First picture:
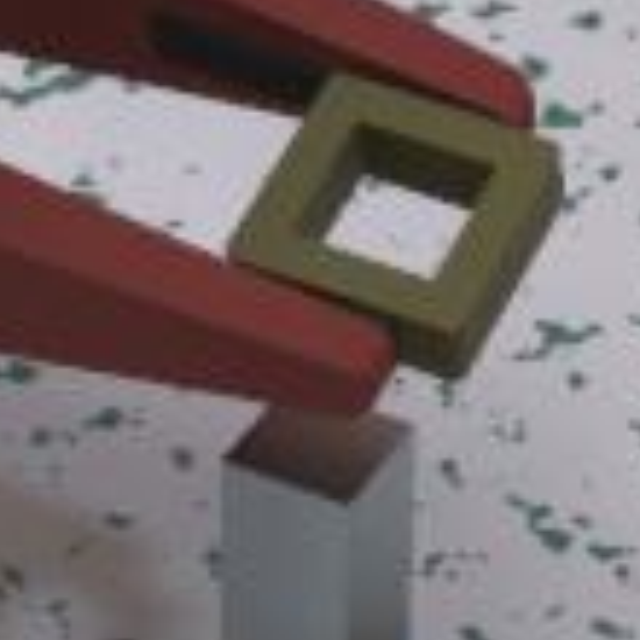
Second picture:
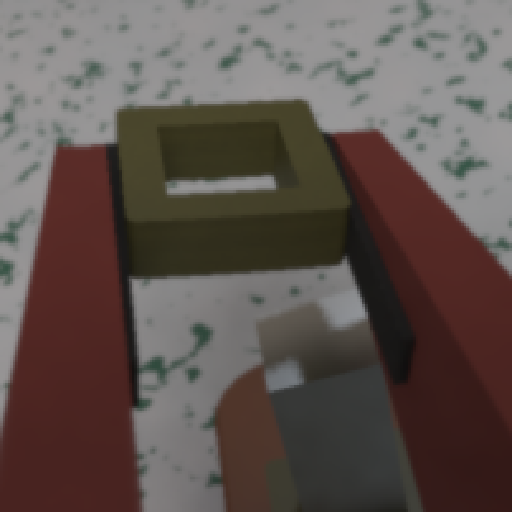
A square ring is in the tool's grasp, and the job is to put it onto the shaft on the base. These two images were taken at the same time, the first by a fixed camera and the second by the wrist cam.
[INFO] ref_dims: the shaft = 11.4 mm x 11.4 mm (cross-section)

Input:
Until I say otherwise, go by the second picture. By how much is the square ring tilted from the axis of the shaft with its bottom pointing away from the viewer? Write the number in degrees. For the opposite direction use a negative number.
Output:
-1.8
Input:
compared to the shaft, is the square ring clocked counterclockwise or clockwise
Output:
counterclockwise
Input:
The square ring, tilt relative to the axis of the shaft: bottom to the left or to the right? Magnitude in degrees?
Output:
Left, 14.9 deg
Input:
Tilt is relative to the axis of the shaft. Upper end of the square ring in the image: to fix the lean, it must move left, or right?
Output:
left
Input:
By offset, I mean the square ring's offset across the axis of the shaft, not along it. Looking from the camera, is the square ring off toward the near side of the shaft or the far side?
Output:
Far side
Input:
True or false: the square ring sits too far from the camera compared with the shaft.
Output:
True
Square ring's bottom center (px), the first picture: (399, 254)
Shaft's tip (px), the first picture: (318, 442)
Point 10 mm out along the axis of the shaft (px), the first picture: (319, 342)
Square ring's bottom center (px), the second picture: (222, 213)
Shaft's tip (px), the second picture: (315, 338)
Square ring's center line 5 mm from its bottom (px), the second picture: (224, 170)
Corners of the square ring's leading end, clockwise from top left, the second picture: (115, 163), (302, 153), (345, 267), (126, 282)
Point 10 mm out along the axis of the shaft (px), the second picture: (298, 269)
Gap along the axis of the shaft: 0.016 m
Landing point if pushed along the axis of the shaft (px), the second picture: (255, 327)
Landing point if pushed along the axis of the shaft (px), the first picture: (395, 416)
